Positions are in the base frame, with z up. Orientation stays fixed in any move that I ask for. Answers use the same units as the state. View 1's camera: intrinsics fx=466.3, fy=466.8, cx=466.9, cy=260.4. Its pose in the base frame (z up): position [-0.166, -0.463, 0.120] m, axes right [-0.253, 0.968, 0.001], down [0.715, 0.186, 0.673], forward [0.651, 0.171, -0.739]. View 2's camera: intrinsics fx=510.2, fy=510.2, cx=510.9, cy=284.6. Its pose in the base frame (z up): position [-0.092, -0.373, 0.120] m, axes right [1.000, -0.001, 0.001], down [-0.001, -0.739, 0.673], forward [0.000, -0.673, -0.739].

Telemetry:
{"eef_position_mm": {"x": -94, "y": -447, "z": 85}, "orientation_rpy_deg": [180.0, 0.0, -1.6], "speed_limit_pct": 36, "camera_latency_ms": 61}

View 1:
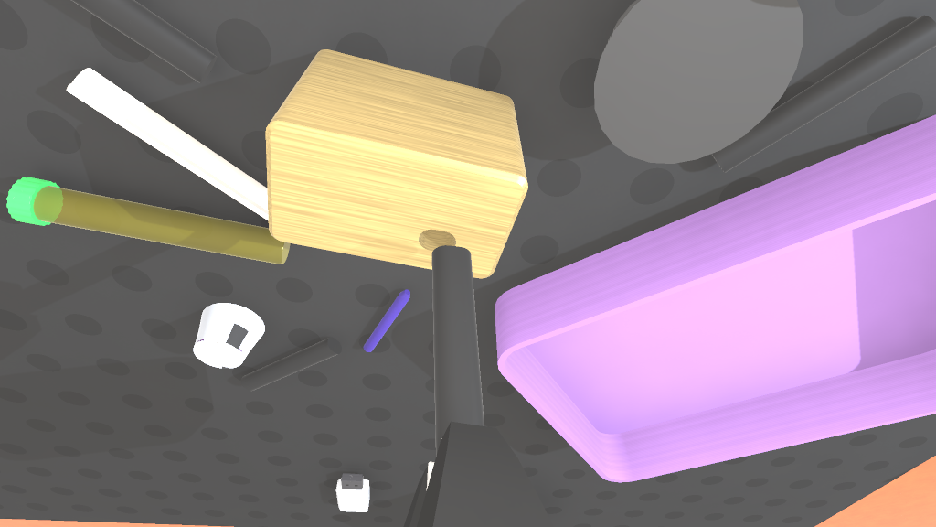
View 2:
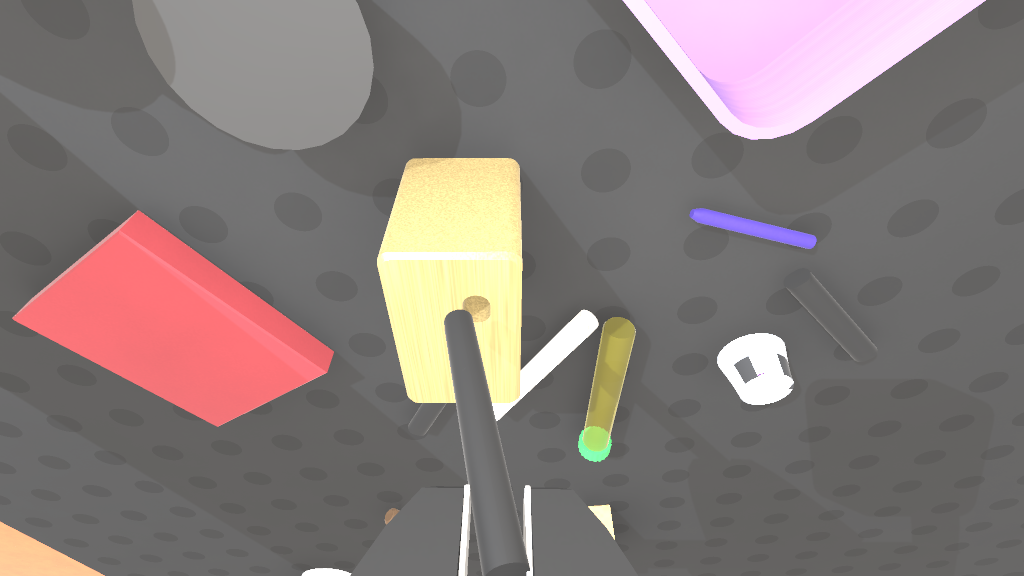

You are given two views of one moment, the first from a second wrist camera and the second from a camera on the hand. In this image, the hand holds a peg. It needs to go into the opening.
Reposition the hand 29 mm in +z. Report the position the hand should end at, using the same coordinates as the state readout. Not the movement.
{"x": -94, "y": -447, "z": 114}
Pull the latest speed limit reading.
36%
